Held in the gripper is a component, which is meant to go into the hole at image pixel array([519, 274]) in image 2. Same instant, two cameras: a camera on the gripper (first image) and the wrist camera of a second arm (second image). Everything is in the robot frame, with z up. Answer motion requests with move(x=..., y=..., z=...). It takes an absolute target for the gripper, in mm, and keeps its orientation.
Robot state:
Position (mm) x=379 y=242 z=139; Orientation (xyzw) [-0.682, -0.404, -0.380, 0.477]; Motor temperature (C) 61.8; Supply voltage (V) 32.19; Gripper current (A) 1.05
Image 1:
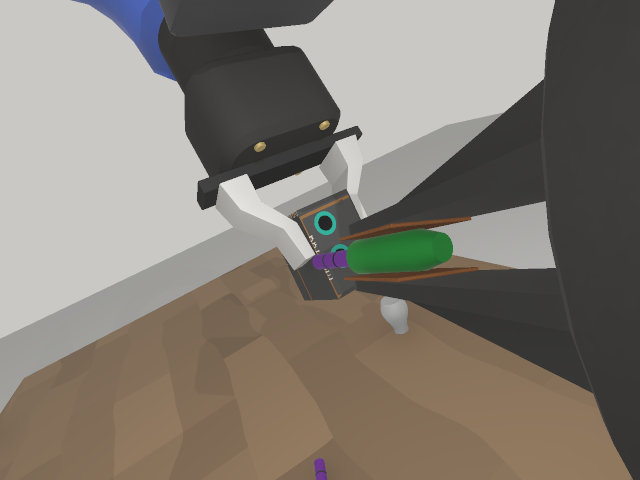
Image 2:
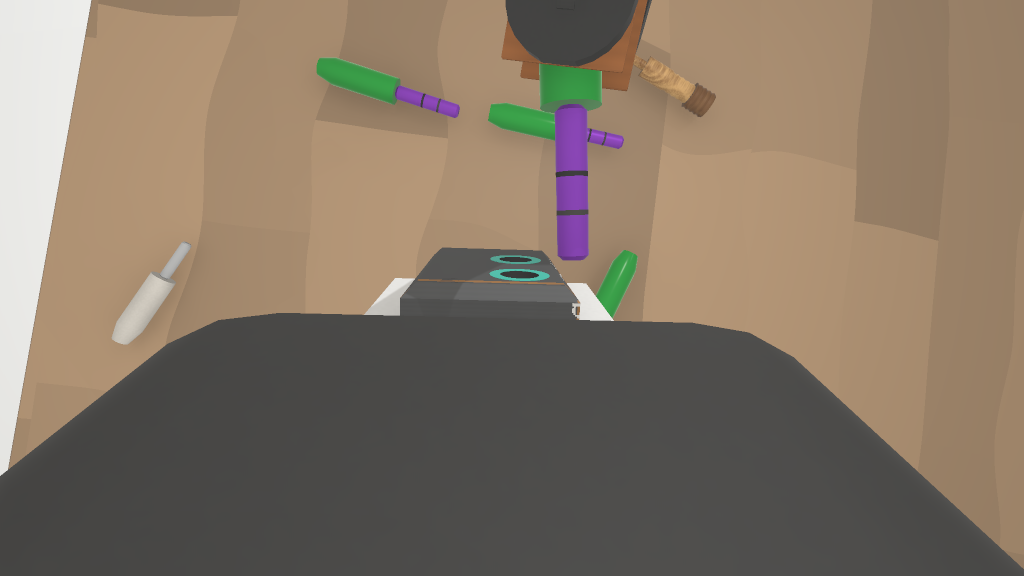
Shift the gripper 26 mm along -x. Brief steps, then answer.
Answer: Now at x=379 y=242 z=139
Move by x=-26 y=0 z=0
x: 379 - 26 = 353
y: 242 + 0 = 242
z: 139 + 0 = 139
Answer: move(x=353, y=242, z=139)
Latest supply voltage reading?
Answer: 32.19 V
